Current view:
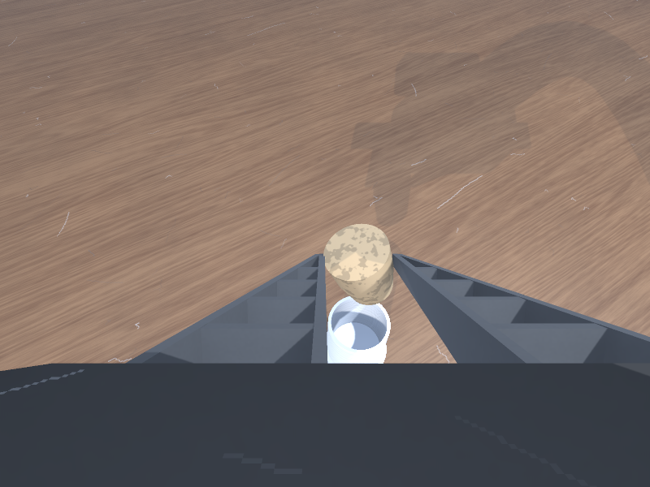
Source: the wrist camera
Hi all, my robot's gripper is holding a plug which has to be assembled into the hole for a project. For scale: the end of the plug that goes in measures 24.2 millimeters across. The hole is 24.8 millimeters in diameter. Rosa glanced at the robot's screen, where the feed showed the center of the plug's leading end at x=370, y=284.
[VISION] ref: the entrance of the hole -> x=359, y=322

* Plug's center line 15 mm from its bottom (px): x=362, y=266
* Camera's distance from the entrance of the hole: 16.9 cm
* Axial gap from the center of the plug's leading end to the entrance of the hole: 0.014 m
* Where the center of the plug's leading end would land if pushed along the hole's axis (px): x=367, y=300
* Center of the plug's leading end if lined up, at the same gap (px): x=361, y=308

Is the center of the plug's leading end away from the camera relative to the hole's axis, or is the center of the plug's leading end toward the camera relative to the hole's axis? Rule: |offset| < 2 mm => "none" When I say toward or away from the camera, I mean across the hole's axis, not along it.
Away

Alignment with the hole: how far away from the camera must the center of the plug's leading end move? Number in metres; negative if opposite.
-0.012

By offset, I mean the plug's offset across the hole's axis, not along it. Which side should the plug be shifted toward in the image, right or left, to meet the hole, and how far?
Left, 2 mm

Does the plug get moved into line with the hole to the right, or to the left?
left

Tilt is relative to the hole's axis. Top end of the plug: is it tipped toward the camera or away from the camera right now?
toward

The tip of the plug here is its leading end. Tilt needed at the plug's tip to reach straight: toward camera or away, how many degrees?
Toward, 5.0°

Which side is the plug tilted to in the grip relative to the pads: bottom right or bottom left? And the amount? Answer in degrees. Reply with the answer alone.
17.8 degrees right
